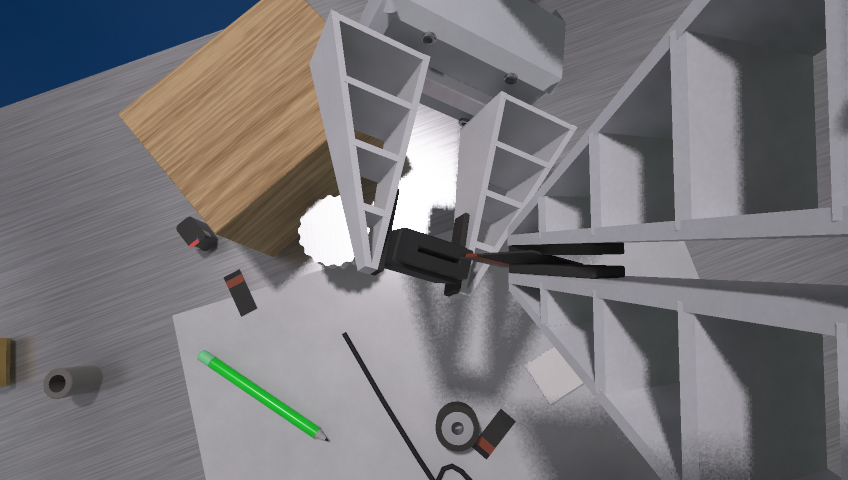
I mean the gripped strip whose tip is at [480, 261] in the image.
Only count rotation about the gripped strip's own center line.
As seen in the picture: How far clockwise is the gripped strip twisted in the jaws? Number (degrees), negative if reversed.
14

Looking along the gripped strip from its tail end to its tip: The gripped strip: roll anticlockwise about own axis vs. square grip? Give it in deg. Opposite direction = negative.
-14
